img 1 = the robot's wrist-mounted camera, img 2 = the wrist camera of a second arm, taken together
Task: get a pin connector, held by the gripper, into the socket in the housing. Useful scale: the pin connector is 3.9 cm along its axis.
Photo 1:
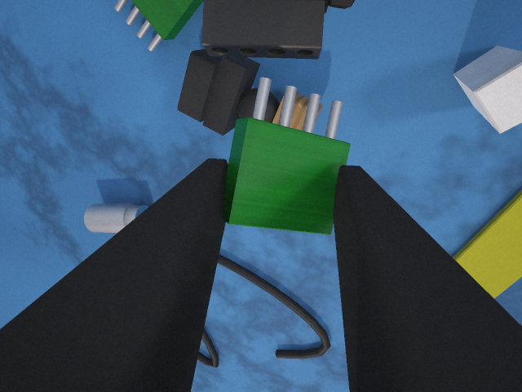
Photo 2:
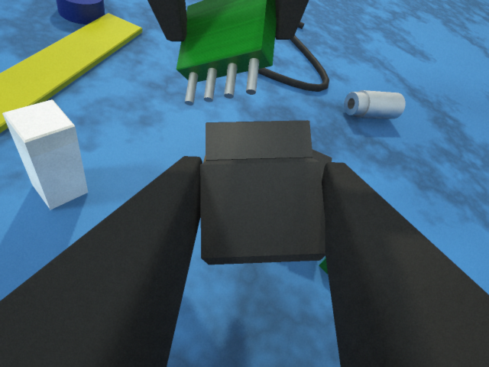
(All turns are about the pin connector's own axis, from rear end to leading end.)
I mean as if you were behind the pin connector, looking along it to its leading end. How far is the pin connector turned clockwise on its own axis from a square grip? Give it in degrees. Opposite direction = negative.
28

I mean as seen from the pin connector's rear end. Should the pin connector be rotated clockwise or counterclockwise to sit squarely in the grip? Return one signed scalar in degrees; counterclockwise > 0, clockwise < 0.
28

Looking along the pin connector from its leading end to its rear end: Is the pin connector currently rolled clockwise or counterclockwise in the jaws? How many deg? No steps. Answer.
counterclockwise, 28 deg
